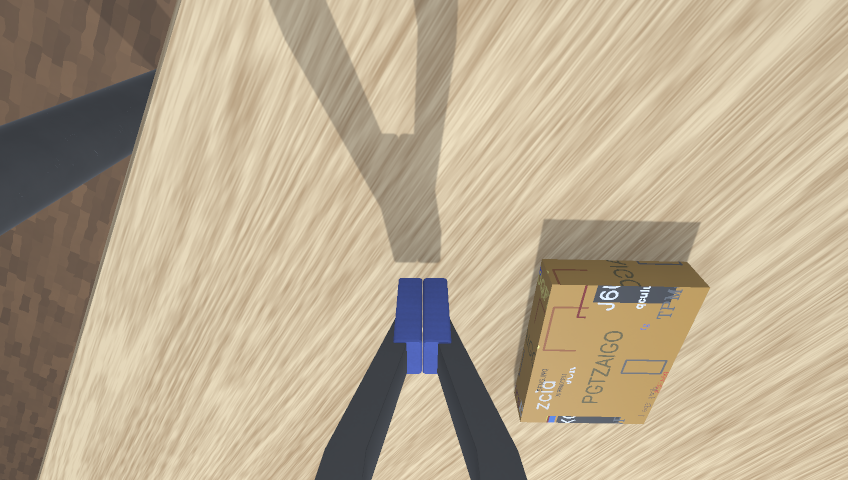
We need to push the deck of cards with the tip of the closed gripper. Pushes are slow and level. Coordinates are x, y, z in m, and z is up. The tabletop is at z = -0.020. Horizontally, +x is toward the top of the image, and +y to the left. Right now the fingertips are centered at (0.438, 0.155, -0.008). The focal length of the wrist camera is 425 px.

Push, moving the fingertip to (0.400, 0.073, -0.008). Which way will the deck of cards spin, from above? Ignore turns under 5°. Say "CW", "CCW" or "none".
none
